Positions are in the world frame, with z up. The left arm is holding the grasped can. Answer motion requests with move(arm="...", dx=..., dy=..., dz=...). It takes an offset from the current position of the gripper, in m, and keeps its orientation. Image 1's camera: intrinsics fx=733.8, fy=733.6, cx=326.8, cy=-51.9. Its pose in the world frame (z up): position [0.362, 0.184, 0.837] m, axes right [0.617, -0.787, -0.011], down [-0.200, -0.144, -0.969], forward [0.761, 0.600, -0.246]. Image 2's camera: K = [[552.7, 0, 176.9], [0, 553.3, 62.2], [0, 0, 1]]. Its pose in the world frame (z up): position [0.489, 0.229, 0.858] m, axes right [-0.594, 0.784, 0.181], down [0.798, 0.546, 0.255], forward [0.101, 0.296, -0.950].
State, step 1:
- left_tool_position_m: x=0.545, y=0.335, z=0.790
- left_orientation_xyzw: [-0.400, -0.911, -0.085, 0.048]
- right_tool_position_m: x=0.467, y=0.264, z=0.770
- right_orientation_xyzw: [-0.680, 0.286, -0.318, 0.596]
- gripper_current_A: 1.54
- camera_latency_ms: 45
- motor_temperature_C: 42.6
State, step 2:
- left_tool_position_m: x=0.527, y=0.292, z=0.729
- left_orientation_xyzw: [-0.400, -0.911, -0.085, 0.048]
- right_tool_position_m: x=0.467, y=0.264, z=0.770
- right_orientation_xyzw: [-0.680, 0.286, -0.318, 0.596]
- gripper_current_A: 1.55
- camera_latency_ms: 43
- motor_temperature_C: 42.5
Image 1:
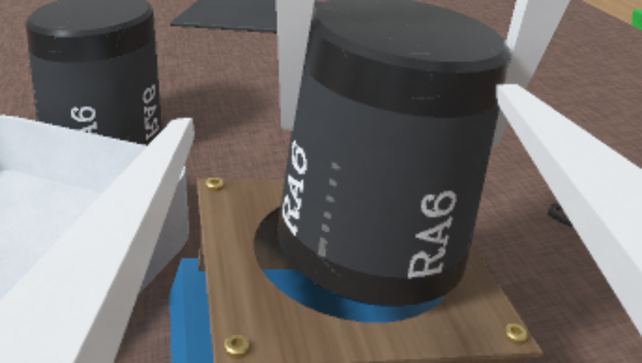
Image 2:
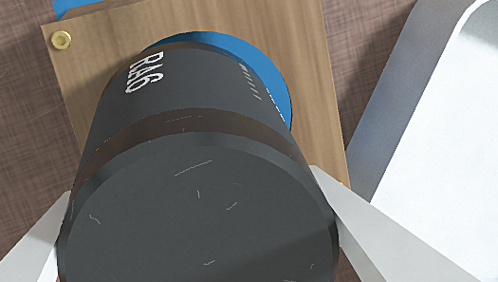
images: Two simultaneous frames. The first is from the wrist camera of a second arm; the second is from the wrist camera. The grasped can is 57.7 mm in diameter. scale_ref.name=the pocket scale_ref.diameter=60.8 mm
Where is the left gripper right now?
x=0.527, y=0.292, z=0.729
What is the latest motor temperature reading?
42.5 C
